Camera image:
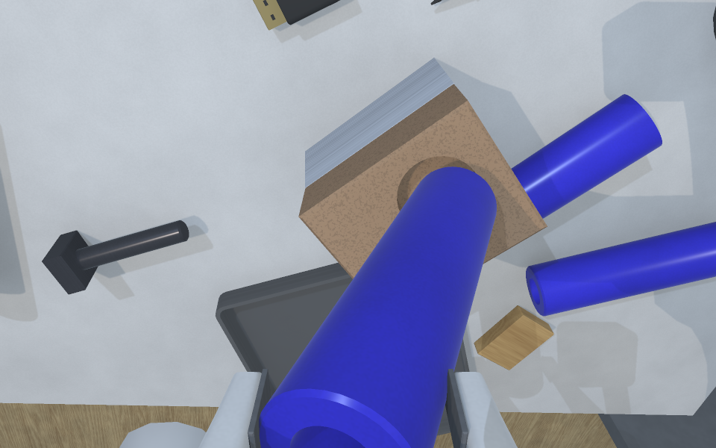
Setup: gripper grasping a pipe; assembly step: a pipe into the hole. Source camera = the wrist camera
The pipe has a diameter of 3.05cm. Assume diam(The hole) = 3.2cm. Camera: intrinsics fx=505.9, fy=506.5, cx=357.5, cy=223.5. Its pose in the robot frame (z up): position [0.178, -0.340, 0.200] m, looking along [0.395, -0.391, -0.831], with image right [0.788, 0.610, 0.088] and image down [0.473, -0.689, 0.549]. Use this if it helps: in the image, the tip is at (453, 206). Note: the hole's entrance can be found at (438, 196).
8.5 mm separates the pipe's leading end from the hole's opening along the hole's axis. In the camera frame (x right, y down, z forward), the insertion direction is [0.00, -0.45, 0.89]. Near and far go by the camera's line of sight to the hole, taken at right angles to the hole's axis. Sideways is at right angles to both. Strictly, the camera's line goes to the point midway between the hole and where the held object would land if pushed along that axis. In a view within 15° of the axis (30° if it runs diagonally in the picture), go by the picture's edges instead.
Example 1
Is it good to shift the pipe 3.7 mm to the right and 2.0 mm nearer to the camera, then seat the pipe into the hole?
No. That move goes the wrong way. Tilt the pipe's back end 18 degrees to the right and 9 degrees further from the camera, pivoting on its tip. Move the pipe 3.7 mm to the left and 2.0 mm nearer to the camera. Then guide it straight in.

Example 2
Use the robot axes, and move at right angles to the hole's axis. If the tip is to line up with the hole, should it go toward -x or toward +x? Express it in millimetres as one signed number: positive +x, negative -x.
-3.6

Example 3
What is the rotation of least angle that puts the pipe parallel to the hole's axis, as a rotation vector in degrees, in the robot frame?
[-11, 16, -2]

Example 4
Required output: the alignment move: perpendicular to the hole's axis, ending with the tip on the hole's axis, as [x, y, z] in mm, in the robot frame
[-3.6, -2.2, -0.4]

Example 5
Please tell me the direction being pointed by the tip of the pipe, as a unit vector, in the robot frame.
[0.41, 0.16, -0.90]
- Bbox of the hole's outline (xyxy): [397, 156, 480, 233]
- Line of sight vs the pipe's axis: 25 degrees
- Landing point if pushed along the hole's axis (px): (450, 197)
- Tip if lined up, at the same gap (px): (442, 205)
